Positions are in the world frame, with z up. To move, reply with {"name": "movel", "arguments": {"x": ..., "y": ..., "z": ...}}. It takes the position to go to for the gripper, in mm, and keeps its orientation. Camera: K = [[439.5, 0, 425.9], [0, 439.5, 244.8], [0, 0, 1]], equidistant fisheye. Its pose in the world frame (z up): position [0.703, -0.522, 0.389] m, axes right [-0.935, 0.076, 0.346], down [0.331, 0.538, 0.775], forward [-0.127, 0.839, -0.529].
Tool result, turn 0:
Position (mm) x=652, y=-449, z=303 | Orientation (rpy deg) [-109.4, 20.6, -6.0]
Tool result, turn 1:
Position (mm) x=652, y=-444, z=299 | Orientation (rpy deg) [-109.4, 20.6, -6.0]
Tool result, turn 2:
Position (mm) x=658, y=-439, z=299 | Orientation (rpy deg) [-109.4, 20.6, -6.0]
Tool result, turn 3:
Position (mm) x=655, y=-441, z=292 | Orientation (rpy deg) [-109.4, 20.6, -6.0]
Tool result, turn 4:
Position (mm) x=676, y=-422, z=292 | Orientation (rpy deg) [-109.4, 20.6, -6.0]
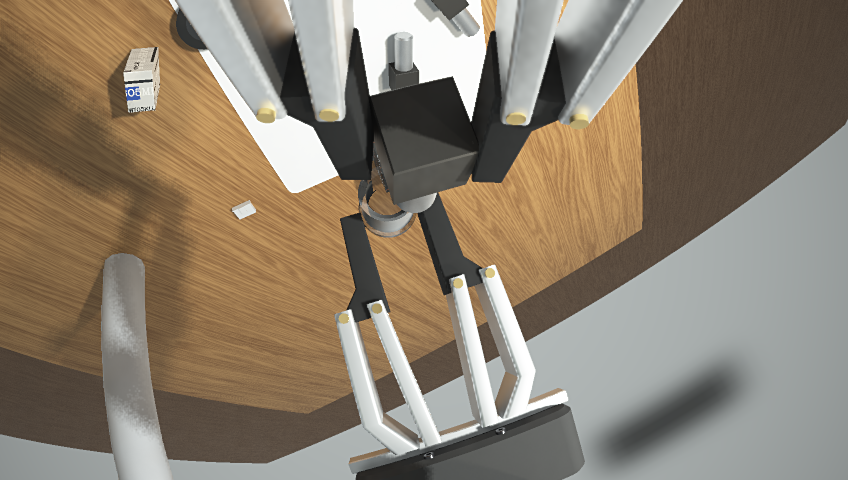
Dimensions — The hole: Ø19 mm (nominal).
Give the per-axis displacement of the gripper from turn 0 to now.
x=24, y=27, z=-11

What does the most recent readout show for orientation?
[-109.4, 20.6, -6.0]

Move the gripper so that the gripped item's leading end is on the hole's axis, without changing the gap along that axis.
{"name": "movel", "arguments": {"x": 686, "y": -424, "z": 288}}
